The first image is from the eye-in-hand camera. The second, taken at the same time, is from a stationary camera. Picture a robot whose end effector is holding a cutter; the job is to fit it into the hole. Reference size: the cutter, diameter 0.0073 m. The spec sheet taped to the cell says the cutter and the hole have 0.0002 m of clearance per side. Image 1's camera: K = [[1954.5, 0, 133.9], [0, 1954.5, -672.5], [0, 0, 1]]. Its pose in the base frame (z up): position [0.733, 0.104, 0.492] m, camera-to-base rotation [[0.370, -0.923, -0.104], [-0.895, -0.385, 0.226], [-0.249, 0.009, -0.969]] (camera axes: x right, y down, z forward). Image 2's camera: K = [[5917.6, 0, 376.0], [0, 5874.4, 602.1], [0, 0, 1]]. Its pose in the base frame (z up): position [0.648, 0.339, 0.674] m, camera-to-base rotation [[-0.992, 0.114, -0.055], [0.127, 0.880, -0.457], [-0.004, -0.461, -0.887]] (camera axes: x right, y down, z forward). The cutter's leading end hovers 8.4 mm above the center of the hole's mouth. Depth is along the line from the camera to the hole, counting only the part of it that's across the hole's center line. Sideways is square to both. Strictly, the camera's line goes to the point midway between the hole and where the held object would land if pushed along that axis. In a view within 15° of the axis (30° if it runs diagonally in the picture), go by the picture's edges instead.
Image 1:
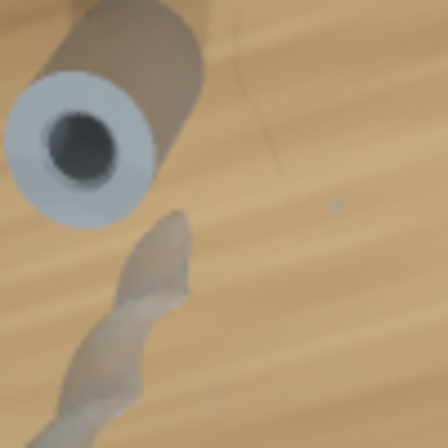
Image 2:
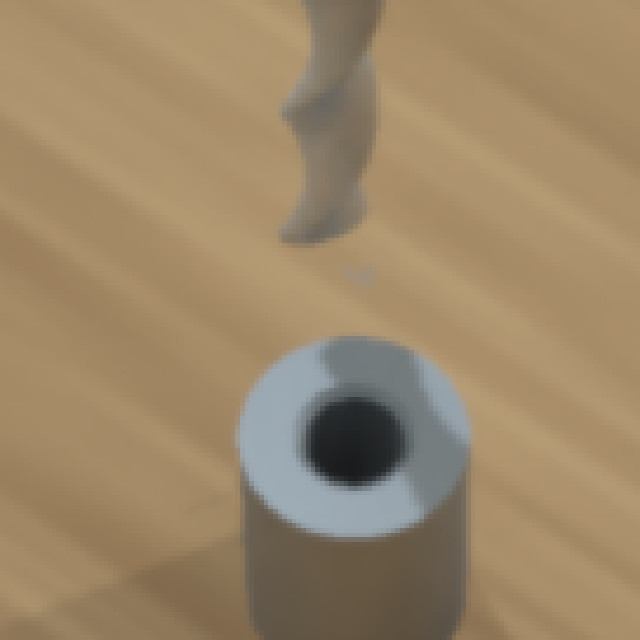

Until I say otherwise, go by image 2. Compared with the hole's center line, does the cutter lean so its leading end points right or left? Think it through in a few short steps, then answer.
Leading end at (323, 222)
20 mm back along its center line: (331, 81)
If it were straight, that would be at (320, 79)
The difference has a component of 10.9 px right
At about 13.85 px/mm, that's 10.9 / 13.85 = 0.8 mm
Its rear end leans asin(0.8 / 20) = 2° that way, so its leading end points left
Final answer: Left
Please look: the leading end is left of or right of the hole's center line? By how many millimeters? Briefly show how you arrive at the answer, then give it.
Leading end at (323, 222), hole at (354, 436)
Gap along the axis ≈ 8.4 mm
Pushed straight in, it lands at (324, 279)
Its miss has a component of 26.5 px left
Scale that way ≈ 13.17 px/mm
Offset = 26.5 / 13.17 = 2.0 mm
Final answer: Left, 2.0 mm
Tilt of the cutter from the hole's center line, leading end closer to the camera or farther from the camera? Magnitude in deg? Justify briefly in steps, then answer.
Leading end at (323, 222)
20 mm back along its center line: (331, 81)
If it were straight, that would be at (320, 79)
The difference has a component of 1.7 px closer to the camera
At about 11.64 px/mm, that's 1.7 / 11.64 = 0.1 mm
Its rear end leans asin(0.1 / 20) = 0° that way
Final answer: 0°
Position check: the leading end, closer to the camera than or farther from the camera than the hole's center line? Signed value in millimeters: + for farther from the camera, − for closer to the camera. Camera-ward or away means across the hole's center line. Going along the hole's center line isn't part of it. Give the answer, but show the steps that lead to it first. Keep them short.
Image 2: leading end at (323, 222), hole at (354, 436)
Image 1: leading end at (176, 242), hole at (78, 150)
Let g be the gap along the axis, d the offset away from image 2's camera, and s the offset to the right in image 2
s ≈ -2.0 mm
In image 2 it looks 16.2 mm out along the axis: 0.49 g + 0.87 d = 16.2
In image 1 it looks 13.7 mm across the axis (right is positive): 1.0 d + 0.07 s = 13.7
Solving: g = 8.5 mm, d = 13.8 mm
Final answer: +13.8
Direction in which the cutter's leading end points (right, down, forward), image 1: [0.27, -0.04, 0.96]
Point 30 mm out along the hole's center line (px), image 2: (351, 232)
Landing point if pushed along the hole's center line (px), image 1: (193, 207)
